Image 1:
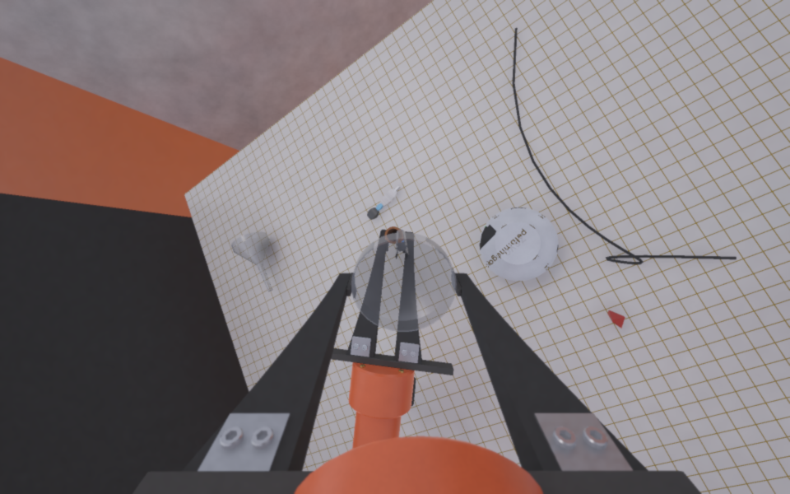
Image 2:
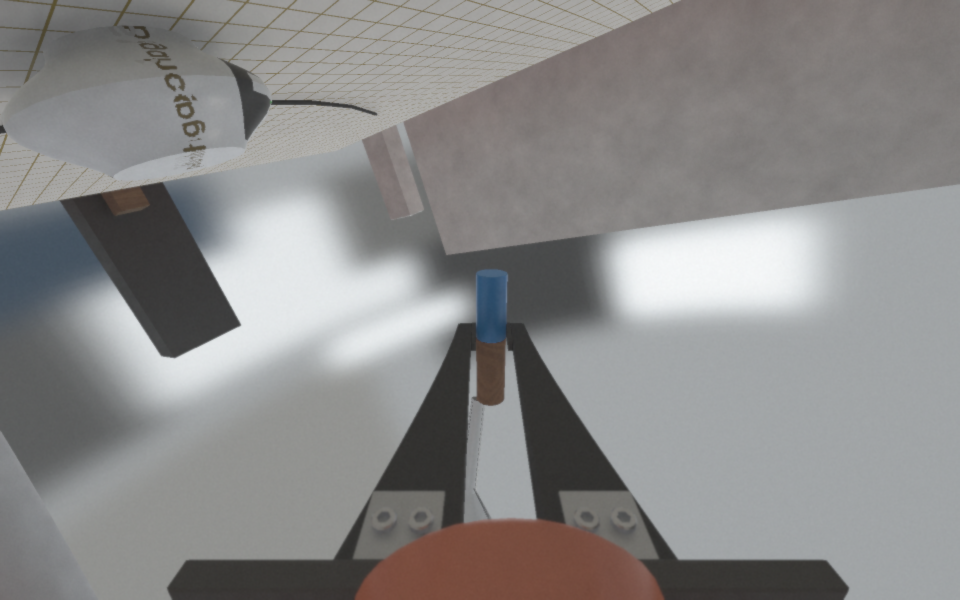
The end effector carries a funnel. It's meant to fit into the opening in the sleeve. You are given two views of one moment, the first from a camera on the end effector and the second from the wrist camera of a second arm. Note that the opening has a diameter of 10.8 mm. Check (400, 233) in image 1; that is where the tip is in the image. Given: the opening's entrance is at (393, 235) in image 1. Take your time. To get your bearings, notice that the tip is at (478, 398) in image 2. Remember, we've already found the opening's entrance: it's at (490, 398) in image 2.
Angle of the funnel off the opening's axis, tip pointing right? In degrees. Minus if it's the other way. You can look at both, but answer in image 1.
-5

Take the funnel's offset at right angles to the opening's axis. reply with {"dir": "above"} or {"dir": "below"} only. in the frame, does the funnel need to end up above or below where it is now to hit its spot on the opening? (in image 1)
{"dir": "below"}

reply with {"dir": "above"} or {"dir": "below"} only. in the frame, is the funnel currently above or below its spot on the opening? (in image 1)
{"dir": "above"}

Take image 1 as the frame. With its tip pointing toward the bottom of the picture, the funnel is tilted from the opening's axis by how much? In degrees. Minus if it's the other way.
-20

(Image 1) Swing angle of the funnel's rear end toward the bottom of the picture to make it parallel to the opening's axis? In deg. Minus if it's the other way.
-20
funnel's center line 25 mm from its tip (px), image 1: (401, 244)
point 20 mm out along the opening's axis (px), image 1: (390, 234)
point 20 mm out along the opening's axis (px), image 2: (490, 431)
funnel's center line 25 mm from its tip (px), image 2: (472, 446)
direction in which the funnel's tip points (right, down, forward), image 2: [0.12, -0.99, 0.01]
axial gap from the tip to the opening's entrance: 1 mm
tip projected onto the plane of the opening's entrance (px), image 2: (478, 396)
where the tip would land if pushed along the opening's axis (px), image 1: (400, 233)

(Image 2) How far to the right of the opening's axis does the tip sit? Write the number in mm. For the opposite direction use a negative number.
-6

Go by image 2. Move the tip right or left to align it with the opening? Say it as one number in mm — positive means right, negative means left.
6
